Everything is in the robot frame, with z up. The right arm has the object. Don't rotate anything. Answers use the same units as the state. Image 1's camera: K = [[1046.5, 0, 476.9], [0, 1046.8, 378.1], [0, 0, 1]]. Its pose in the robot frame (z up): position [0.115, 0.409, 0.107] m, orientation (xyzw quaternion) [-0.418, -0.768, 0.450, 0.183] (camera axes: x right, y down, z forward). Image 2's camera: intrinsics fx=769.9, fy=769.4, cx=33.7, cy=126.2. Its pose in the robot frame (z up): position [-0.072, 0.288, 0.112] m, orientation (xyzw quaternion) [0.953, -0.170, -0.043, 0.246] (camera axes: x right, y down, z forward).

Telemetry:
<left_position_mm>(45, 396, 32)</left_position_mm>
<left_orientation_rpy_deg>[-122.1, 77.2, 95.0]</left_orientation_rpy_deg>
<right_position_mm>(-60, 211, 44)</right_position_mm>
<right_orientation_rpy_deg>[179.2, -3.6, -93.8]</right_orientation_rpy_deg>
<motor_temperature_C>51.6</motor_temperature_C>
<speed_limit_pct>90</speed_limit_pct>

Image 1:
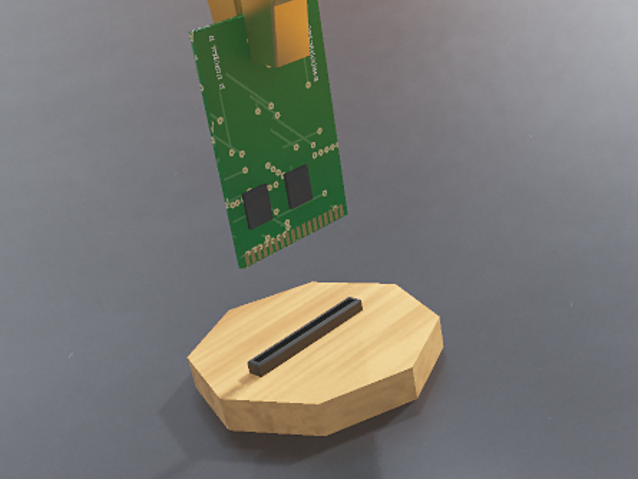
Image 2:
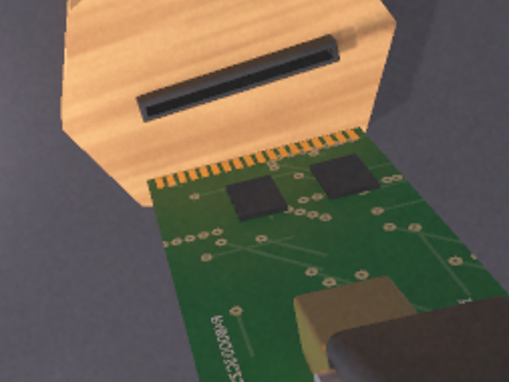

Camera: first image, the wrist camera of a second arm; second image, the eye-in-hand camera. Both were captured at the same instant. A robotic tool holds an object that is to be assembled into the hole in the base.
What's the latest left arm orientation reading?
[-122.1, 77.2, 95.0]

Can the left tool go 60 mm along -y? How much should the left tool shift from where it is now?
(0, -60, 0)
